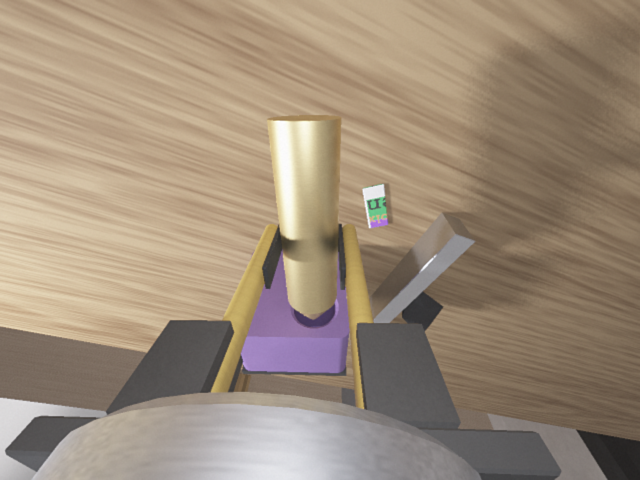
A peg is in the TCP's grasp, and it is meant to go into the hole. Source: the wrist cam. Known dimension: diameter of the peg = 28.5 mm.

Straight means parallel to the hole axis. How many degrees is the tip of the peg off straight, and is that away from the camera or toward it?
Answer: 9°, toward the camera
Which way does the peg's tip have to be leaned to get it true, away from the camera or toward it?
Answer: Away
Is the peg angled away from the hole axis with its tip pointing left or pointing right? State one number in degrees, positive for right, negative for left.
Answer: -1
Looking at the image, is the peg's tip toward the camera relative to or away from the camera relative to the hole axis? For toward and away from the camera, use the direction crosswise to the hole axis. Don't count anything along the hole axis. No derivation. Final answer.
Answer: toward
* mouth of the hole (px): (314, 306)
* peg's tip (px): (313, 315)
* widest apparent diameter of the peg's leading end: 11 px
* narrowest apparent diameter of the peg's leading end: 8 px
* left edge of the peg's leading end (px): (308, 315)
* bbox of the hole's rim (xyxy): [293, 289, 335, 325]
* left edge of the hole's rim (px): (293, 308)
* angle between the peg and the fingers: 90 degrees
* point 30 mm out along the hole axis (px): (312, 277)
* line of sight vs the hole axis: 35 degrees
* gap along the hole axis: 0.0097 m
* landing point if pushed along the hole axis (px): (313, 323)
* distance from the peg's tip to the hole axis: 0.0130 m
